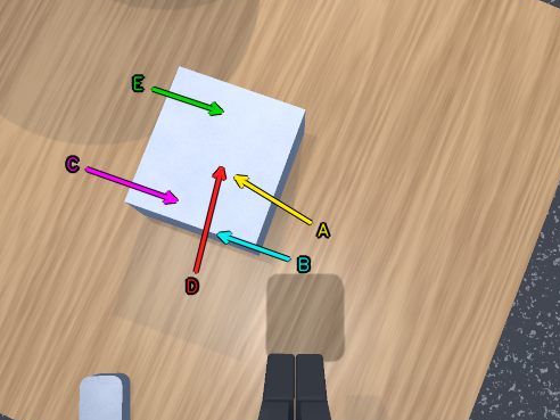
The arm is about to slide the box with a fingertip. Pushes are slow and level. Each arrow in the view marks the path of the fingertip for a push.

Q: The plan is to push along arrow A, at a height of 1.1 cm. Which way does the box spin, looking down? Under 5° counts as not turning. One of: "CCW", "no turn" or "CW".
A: no turn
